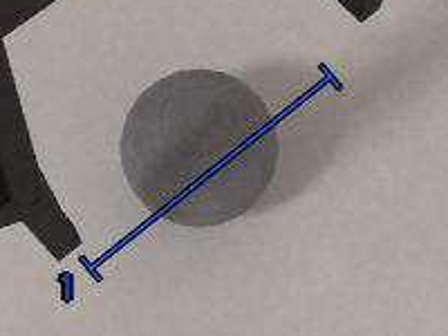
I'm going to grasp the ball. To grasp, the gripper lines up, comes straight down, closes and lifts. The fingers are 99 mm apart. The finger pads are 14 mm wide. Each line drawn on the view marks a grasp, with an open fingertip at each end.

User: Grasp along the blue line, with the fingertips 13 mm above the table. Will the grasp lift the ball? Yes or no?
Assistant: Yes
